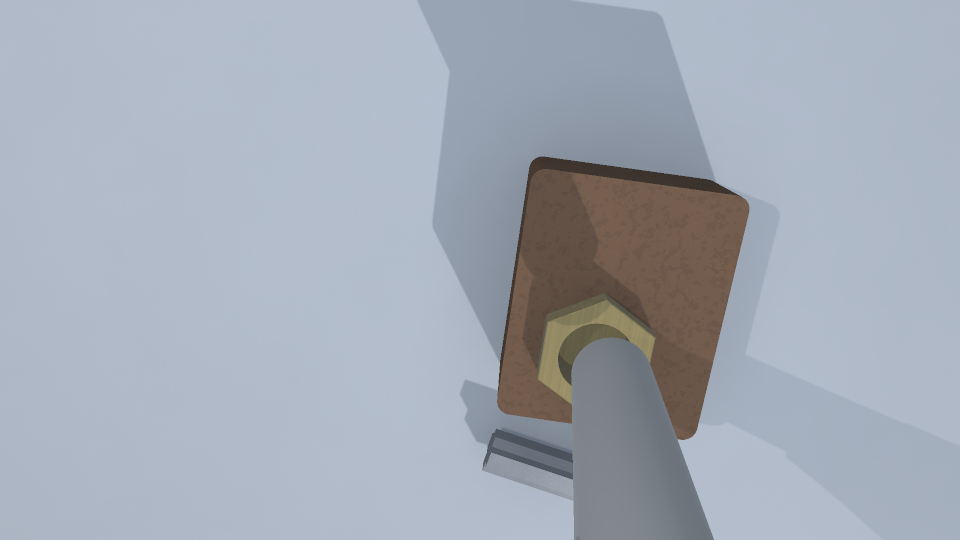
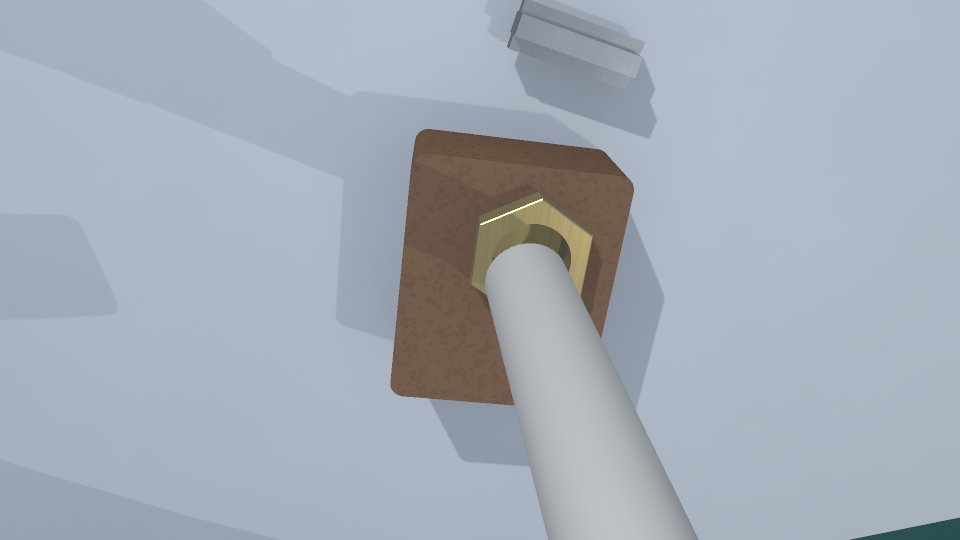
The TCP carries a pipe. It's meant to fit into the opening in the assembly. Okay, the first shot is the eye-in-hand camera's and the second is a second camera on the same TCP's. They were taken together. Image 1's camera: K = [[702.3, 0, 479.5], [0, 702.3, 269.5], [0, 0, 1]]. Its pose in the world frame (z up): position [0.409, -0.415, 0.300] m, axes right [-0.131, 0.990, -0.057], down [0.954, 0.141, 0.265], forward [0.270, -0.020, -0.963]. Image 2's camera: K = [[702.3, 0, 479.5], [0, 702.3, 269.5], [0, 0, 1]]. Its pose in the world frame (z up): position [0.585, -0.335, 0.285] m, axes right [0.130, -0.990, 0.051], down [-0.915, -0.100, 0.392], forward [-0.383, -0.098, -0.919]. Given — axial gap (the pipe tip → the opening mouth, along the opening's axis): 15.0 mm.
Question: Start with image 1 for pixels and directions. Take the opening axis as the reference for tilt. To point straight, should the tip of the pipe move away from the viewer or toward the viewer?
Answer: toward

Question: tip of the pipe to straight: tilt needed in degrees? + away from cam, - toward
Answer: -5°

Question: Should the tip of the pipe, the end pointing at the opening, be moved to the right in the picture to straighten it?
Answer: No

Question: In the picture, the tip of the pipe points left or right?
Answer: right

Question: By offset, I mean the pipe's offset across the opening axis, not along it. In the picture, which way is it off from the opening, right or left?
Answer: right

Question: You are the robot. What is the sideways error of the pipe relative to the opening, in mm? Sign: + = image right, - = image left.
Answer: +3.5 mm
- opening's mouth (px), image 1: (595, 359)
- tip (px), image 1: (611, 375)
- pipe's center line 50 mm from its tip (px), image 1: (623, 439)
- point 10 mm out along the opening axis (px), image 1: (598, 370)
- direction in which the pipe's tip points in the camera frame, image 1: [0.12, -0.19, 0.98]
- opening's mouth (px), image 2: (531, 261)
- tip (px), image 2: (526, 281)
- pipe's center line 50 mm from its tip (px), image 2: (560, 375)
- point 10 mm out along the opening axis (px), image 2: (535, 273)
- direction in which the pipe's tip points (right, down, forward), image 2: [-0.11, -0.46, 0.88]
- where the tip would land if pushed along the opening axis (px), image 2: (521, 262)
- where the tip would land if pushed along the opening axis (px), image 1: (606, 358)
